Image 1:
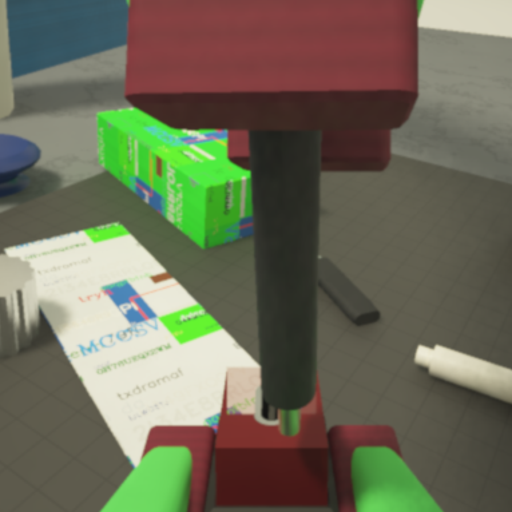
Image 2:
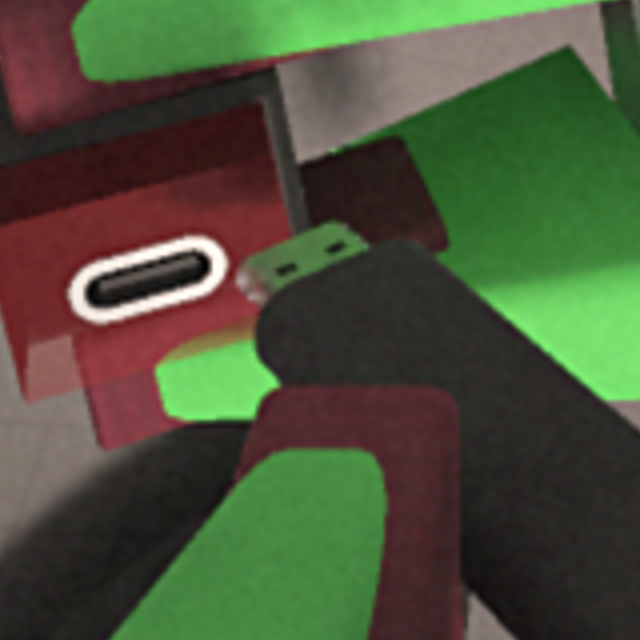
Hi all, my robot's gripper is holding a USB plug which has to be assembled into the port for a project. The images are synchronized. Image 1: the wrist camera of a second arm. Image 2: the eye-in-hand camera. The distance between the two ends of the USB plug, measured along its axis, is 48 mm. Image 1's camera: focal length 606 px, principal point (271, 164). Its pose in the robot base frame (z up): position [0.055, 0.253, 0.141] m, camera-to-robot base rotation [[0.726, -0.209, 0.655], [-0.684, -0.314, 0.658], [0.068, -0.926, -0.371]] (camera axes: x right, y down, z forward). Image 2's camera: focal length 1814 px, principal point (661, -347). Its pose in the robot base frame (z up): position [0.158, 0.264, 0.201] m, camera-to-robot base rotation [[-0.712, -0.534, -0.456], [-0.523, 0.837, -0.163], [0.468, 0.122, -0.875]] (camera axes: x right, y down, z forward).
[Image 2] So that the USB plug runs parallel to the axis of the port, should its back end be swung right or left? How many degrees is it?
Left, 20.7 degrees
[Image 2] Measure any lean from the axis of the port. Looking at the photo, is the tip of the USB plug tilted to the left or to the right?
To the left.
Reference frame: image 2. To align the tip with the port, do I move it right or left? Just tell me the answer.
Left
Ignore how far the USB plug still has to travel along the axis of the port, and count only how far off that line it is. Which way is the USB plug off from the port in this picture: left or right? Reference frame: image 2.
right
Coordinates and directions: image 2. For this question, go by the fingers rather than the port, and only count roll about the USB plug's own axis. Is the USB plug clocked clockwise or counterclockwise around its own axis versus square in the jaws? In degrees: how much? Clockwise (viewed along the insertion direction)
Counterclockwise, 4.7 degrees
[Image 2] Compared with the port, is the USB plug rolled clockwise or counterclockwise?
Clockwise
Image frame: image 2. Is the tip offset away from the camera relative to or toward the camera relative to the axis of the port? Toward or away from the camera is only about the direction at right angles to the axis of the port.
Toward
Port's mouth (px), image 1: (271, 402)
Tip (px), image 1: (290, 406)
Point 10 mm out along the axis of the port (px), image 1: (271, 334)
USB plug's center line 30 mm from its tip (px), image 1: (287, 199)
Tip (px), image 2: (291, 253)
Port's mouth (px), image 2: (148, 279)
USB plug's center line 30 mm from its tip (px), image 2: (537, 489)
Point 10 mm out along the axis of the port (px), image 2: (152, 365)
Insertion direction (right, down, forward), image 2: [-0.29, -0.23, 0.93]
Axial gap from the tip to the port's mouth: 5.4 mm
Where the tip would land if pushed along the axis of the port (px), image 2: (283, 212)
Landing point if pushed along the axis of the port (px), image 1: (290, 447)
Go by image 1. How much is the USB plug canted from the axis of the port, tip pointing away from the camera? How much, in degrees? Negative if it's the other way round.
+20.7
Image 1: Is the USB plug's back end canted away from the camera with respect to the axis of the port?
No
